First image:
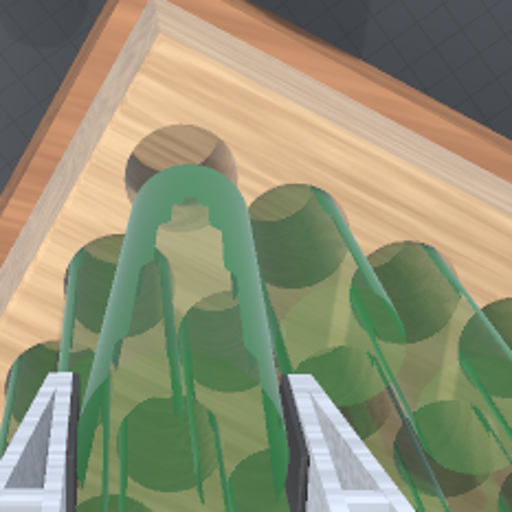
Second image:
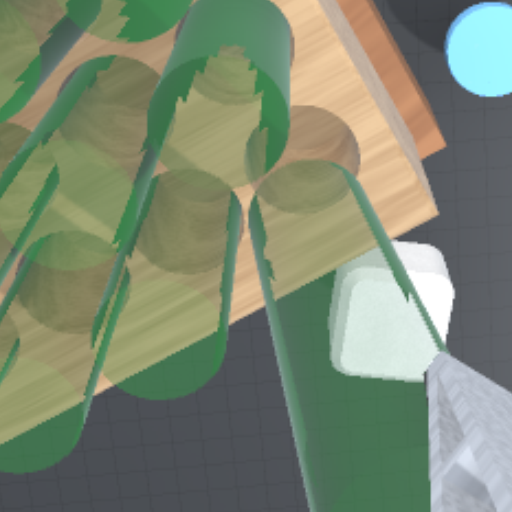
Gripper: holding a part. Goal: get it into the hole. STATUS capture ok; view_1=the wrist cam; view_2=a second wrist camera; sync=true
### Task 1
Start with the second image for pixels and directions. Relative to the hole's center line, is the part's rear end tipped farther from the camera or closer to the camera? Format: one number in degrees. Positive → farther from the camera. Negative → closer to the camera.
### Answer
0
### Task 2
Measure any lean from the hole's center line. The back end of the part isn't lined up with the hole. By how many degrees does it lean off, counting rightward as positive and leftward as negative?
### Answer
+7°
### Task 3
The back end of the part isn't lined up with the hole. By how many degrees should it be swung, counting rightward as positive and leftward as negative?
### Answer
-7°
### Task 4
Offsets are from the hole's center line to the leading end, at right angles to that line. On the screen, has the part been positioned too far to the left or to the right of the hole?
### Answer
It has been positioned too far to the right.
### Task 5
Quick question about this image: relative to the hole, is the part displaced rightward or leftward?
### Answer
It's displaced rightward.
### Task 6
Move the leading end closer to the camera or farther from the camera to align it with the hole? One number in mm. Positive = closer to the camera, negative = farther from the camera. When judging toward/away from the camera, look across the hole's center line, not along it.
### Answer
0.6
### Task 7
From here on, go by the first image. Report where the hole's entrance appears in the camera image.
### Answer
(181, 178)
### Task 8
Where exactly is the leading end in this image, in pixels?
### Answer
(189, 221)
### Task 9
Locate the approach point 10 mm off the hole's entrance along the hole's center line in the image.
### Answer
(183, 193)
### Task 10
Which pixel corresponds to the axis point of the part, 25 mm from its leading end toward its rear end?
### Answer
(188, 258)
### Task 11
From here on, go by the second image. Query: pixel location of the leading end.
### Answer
(308, 214)
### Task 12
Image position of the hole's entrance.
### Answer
(302, 160)
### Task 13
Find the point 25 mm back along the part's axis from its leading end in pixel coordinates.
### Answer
(327, 266)
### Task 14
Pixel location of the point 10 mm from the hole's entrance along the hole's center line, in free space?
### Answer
(302, 175)
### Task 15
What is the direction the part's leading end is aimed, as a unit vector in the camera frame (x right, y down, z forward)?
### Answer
[-0.19, -0.26, 0.95]
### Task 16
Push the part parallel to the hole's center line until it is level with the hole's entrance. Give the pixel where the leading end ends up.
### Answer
(306, 162)
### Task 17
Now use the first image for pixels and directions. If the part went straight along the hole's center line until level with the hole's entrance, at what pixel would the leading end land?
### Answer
(181, 174)
